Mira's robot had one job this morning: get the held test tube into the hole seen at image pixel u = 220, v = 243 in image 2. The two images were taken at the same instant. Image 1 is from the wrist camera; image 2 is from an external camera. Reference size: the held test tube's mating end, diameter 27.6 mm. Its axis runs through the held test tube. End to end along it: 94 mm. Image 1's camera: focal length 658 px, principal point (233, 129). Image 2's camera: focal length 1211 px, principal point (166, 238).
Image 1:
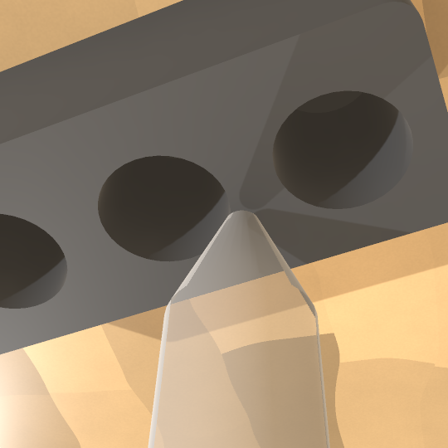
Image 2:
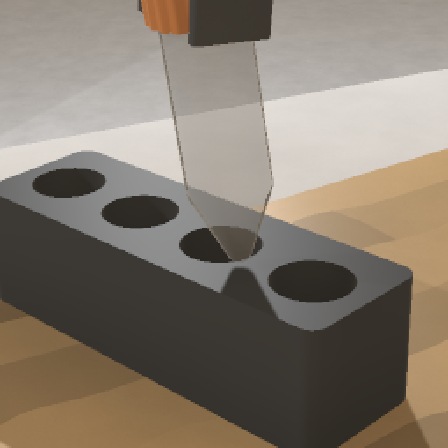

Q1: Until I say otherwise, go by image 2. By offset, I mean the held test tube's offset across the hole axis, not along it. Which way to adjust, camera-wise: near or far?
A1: Far.
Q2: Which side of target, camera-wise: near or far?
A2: Near.
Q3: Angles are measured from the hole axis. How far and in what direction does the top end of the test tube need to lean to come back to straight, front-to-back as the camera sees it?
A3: 2.4° away from the camera
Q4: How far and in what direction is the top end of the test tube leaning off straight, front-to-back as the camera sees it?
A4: 2.4° toward the camera
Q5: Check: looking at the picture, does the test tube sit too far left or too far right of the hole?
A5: Too far right
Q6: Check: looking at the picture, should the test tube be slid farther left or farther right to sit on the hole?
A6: Farther left
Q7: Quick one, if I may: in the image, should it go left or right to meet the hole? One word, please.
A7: left
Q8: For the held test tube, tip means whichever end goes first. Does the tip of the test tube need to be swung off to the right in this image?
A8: No.
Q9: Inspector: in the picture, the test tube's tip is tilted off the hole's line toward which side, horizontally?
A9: Right
